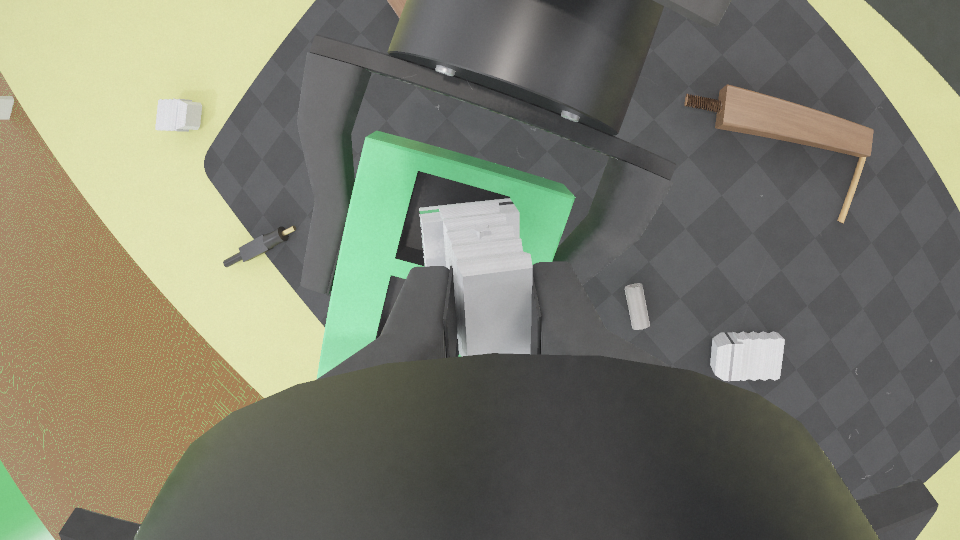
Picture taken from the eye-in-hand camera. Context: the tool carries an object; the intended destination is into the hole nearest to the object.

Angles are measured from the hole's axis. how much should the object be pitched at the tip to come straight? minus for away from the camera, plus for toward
-7°
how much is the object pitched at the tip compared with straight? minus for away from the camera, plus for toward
+7°
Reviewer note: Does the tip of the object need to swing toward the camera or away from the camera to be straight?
The tip needs to swing 7° away from the camera.
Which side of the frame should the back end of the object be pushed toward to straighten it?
Left
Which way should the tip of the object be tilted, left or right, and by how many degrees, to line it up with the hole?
Right, 10 degrees
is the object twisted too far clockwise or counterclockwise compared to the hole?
counterclockwise
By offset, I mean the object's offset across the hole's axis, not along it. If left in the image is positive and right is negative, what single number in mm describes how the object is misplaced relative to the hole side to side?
-3 mm
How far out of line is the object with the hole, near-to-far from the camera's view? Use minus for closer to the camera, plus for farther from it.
+1 mm
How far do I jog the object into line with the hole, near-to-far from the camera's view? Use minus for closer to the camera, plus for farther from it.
-1 mm
